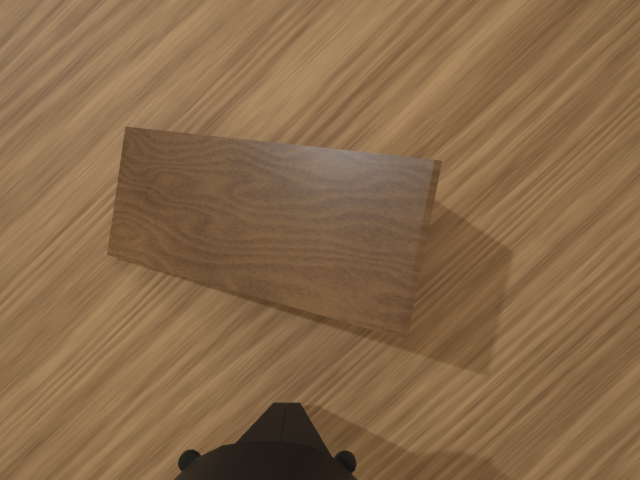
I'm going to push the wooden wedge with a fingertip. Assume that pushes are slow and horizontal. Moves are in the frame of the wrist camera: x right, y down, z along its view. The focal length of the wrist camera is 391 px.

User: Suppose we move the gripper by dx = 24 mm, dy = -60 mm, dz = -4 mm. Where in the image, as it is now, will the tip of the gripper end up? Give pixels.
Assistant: (351, 250)

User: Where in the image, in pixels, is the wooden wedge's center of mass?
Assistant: (293, 224)

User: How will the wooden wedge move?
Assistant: It slides, and turns counterclockwise by about 20° (seen from above).

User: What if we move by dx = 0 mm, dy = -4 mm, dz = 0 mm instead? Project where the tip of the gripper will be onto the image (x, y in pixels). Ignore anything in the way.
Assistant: (287, 398)
